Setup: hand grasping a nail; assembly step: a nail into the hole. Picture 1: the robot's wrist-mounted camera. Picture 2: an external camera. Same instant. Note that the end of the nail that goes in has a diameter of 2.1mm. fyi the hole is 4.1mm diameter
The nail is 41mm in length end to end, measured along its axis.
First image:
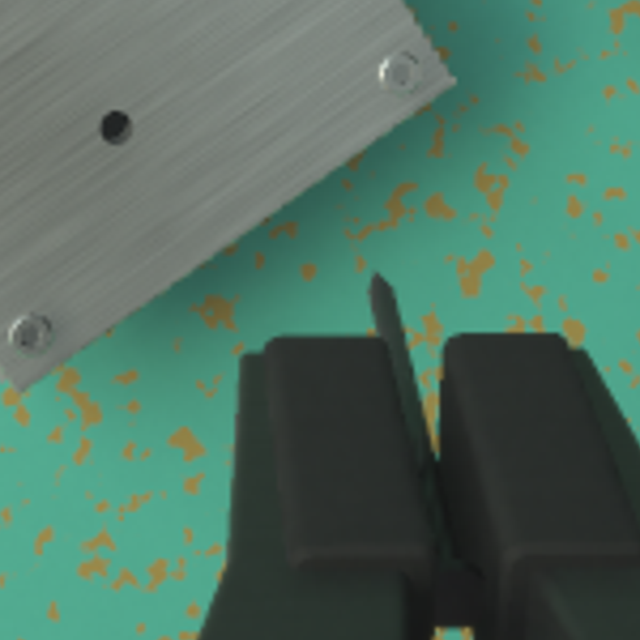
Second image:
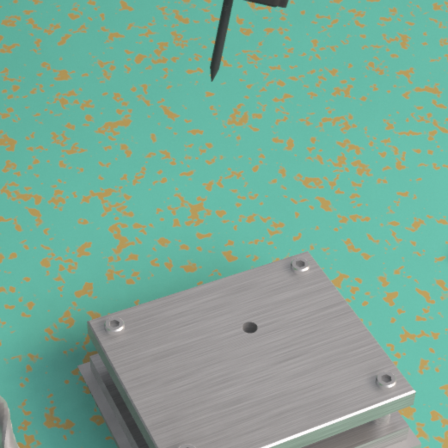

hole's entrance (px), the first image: (116, 127)
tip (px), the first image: (376, 272)
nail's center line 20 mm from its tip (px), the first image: (409, 411)
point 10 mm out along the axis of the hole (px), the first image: (128, 140)
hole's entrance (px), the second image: (249, 327)
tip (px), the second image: (211, 81)
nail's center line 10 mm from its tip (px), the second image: (220, 38)
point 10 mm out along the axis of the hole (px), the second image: (251, 300)
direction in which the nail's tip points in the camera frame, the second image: [-0.21, 0.88, 0.44]
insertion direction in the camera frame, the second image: [-0.04, 0.74, 0.68]
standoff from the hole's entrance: 75.4 mm
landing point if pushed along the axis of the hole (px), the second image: (207, 319)
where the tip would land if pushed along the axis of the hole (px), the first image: (209, 133)

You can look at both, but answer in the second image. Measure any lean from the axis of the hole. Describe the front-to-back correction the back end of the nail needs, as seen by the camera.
Leaning toward the camera

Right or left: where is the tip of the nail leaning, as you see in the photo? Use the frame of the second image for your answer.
left

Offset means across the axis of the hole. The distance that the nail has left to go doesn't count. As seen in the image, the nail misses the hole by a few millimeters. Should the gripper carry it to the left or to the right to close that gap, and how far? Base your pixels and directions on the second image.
To the right, 11.0 mm

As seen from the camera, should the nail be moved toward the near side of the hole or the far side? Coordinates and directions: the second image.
near

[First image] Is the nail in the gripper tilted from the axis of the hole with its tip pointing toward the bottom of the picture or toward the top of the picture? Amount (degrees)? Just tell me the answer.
up, 17 degrees
